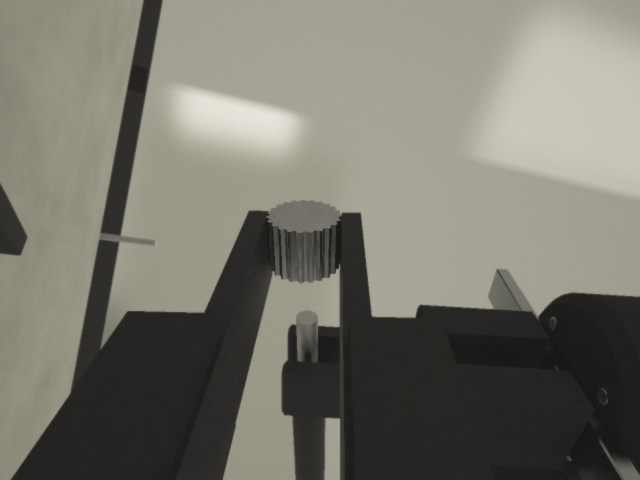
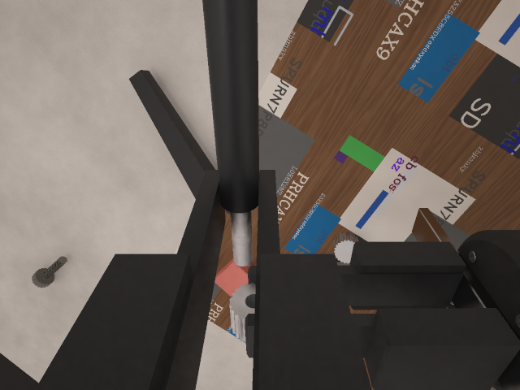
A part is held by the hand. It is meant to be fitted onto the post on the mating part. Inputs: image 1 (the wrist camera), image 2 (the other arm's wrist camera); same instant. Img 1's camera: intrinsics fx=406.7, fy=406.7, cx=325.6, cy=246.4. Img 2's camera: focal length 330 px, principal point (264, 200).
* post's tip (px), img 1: (306, 317)
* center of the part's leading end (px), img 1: (304, 262)
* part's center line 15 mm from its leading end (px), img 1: (304, 217)
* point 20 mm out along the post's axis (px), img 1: (306, 267)
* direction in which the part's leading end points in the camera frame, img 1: [-0.01, 0.86, 0.50]
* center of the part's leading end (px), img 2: (254, 301)
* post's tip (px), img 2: (243, 259)
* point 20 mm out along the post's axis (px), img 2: (244, 294)
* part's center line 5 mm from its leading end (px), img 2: (254, 308)
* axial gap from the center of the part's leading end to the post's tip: 24.1 mm
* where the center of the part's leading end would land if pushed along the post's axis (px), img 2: (252, 259)
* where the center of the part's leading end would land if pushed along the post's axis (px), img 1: (306, 325)

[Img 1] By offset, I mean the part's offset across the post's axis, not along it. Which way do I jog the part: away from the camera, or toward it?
away

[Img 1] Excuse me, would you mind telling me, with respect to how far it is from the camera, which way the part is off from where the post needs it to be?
Too near the camera

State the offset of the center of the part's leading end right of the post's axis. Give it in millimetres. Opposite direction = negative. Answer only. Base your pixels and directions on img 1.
-0.4
